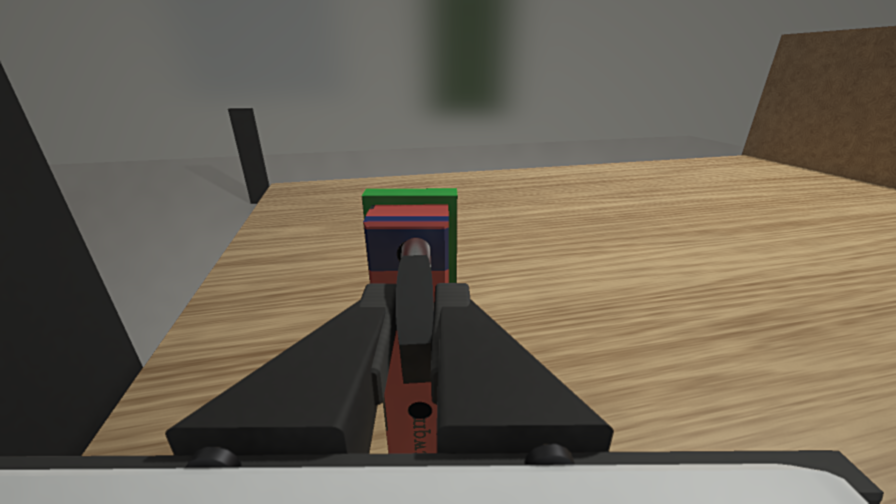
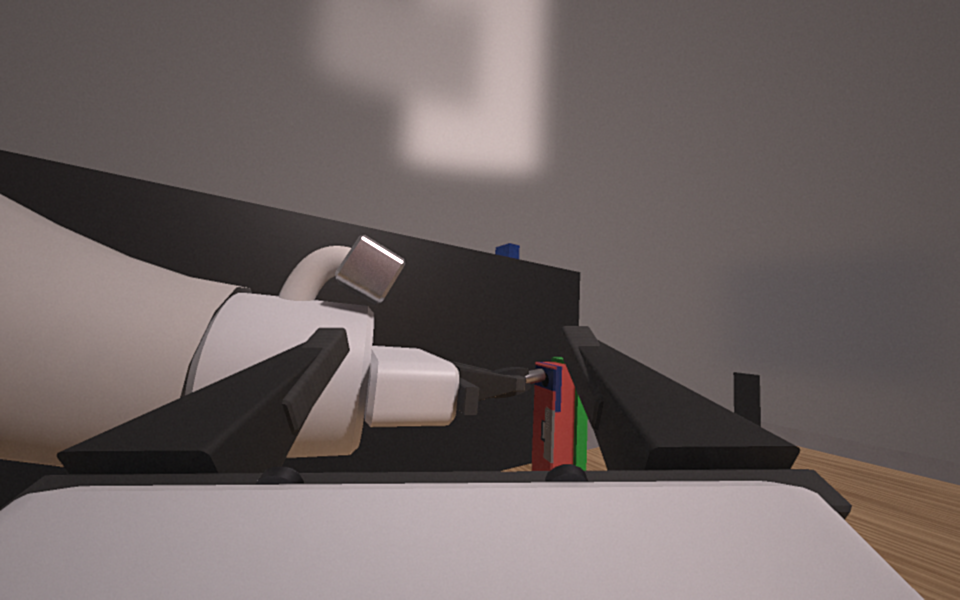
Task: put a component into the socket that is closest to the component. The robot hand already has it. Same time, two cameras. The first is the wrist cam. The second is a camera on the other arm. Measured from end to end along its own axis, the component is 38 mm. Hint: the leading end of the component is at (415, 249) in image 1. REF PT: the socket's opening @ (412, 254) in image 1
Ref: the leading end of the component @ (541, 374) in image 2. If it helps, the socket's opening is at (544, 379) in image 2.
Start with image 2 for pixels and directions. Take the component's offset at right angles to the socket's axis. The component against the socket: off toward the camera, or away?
toward the camera
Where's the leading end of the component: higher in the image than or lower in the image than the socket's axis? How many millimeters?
higher, 3.0 mm
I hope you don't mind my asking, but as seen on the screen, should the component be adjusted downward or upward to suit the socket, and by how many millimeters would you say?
Downward, 3.0 mm
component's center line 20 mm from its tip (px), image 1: (416, 299)
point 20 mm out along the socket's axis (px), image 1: (405, 292)
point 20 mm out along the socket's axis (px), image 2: (516, 380)
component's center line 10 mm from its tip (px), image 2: (528, 377)
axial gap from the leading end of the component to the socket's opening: 3.3 mm
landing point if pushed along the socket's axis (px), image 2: (546, 374)
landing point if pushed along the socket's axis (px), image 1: (416, 243)
